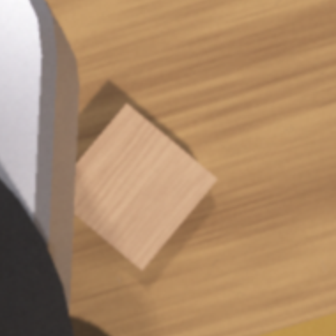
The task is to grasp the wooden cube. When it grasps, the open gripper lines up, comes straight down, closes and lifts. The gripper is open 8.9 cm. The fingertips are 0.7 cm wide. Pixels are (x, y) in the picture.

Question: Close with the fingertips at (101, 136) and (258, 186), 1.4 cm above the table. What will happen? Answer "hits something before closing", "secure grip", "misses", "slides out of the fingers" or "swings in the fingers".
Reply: hits something before closing
